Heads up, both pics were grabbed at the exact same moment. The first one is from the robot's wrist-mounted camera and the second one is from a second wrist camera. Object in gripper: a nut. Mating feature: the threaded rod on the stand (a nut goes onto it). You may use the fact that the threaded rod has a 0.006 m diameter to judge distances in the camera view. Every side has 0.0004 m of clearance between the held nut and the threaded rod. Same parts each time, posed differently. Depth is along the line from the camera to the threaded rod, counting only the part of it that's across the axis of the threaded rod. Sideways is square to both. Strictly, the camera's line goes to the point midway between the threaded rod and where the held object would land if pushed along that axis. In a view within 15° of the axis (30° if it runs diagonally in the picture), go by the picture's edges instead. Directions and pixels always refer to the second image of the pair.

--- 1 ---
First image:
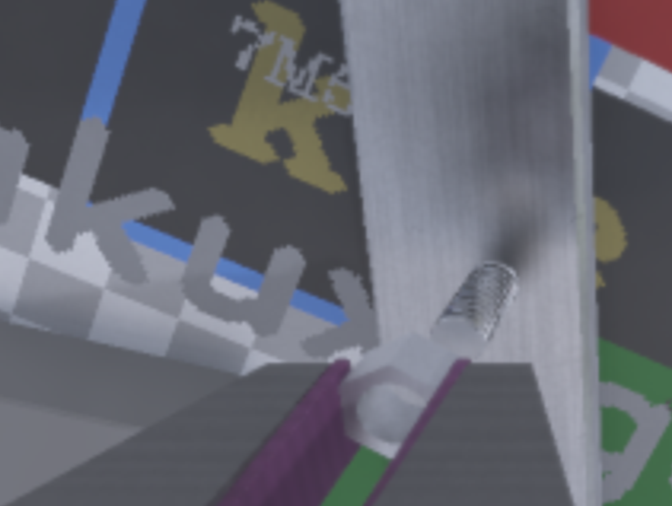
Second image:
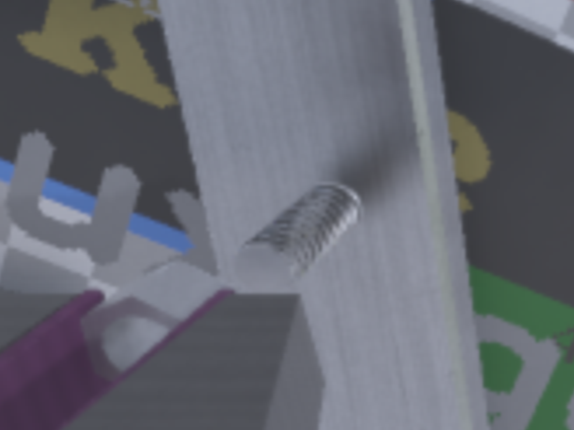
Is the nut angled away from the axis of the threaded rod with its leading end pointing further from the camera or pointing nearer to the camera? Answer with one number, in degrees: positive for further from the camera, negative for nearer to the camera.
-0.3

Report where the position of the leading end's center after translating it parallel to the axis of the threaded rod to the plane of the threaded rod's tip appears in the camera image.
[257, 254]

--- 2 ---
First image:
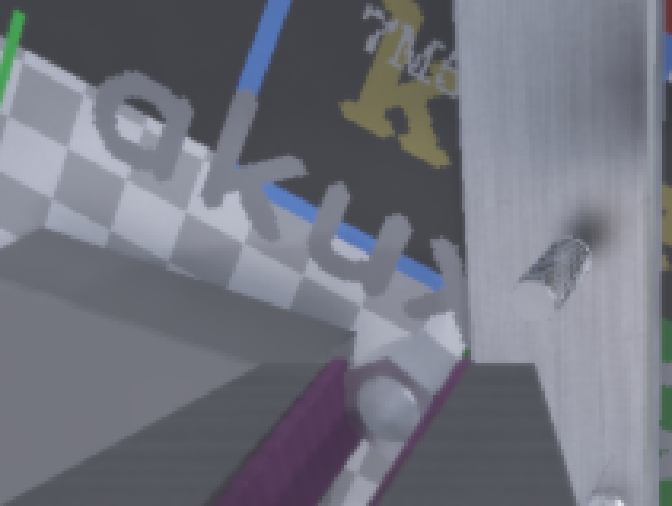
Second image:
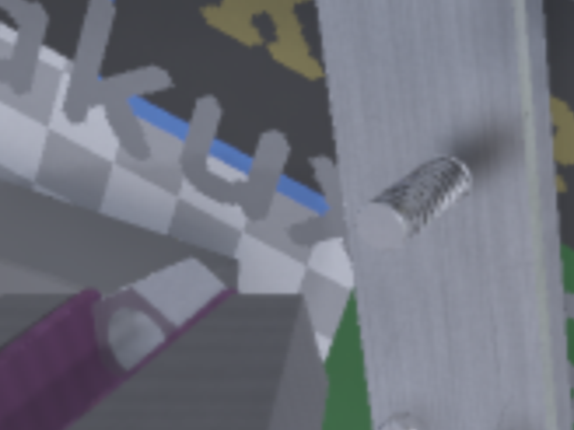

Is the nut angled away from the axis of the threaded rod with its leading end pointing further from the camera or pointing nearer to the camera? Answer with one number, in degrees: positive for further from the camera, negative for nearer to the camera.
-4.1

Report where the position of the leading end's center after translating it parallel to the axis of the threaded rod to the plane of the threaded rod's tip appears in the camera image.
[365, 198]

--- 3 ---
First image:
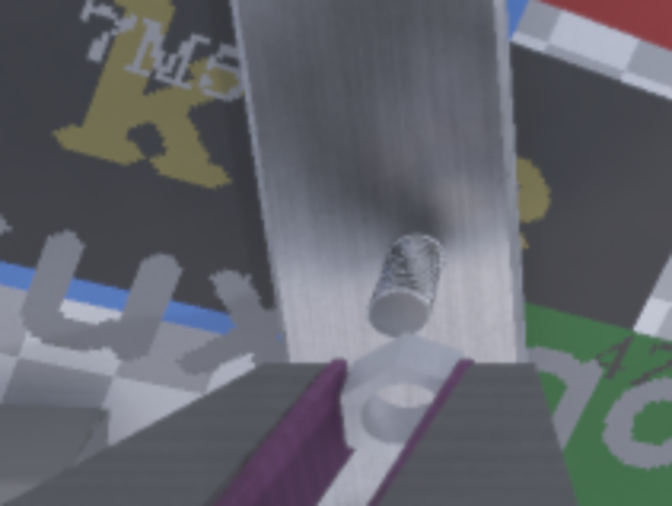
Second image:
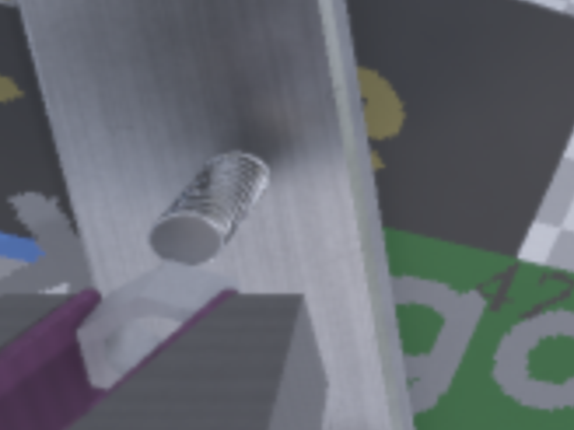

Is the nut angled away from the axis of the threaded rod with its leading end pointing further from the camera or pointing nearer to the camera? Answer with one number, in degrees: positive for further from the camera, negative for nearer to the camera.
0.0

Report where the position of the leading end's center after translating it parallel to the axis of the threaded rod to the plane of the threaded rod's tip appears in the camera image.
[217, 264]

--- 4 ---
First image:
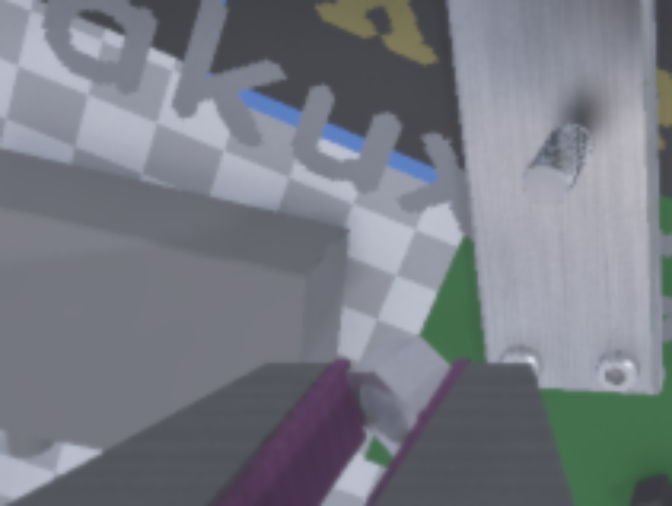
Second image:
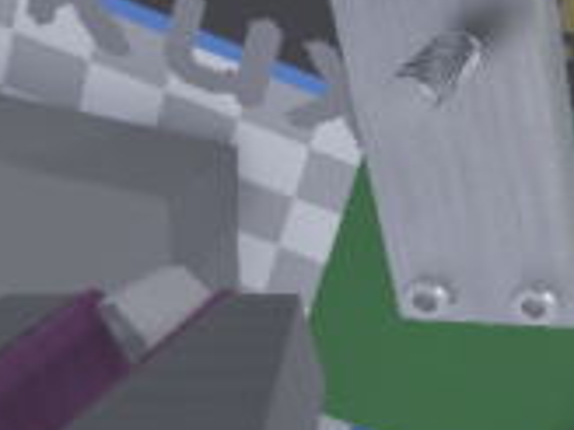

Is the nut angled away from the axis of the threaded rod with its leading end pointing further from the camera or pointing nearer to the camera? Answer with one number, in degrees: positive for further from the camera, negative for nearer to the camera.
-22.4

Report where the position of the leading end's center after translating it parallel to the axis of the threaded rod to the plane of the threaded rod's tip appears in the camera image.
[393, 127]

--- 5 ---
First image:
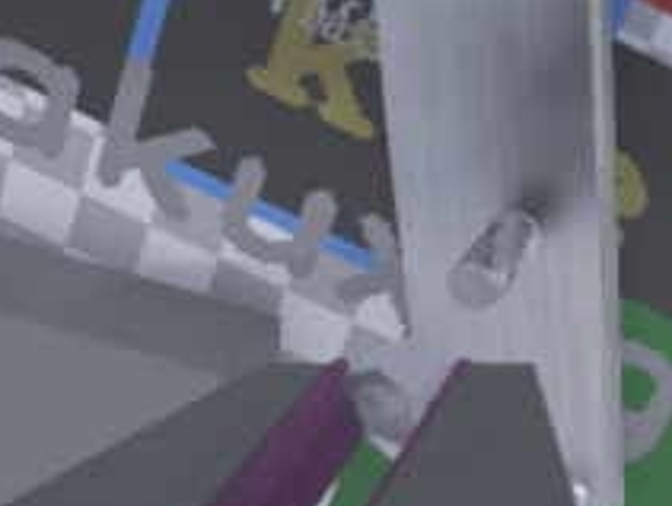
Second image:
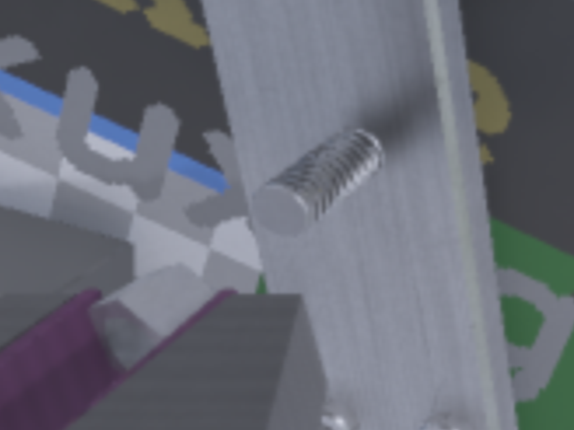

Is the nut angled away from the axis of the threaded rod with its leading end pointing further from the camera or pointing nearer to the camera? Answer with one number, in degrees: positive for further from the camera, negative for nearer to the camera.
-12.1

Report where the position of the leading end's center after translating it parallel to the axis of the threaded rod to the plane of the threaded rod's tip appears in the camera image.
[284, 241]
